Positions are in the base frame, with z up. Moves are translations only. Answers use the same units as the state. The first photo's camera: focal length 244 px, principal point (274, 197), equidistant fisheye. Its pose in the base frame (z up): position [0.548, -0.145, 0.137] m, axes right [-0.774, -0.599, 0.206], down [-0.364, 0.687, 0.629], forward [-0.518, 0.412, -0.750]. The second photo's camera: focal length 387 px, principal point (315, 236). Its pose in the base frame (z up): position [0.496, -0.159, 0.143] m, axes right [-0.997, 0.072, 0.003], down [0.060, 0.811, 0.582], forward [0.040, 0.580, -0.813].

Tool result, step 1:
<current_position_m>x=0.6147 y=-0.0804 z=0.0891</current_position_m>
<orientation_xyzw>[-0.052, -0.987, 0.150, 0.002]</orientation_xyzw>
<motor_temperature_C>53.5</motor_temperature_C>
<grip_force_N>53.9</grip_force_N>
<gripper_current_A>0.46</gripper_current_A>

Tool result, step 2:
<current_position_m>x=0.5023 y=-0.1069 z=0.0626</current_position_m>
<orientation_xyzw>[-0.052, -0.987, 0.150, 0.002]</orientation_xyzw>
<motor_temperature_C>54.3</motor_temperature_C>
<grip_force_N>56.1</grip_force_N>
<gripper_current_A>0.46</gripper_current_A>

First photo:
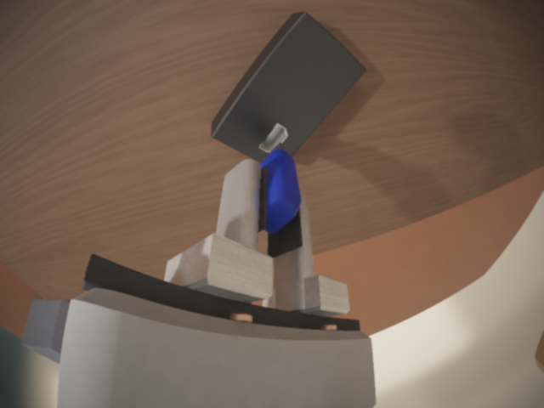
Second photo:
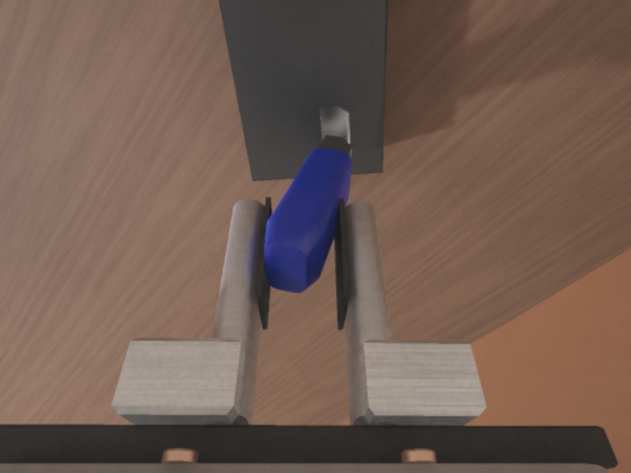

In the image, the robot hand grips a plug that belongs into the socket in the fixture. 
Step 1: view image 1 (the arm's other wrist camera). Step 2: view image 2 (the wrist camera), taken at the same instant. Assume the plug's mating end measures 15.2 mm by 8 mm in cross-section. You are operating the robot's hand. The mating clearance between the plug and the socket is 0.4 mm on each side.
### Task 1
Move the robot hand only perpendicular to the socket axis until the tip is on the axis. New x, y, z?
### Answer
x=0.5024 y=-0.1110 z=0.0626
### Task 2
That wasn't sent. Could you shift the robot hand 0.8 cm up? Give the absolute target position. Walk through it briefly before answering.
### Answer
Now at x=0.5023 y=-0.1069 z=0.0626
Move by x=0.0000 y=0.0000 z=0.0080
x: 0.5023 + 0.0000 = 0.5023
y: -0.1069 + 0.0000 = -0.1069
z: 0.0626 + 0.0080 = 0.0706
=> x=0.5023 y=-0.1069 z=0.0706
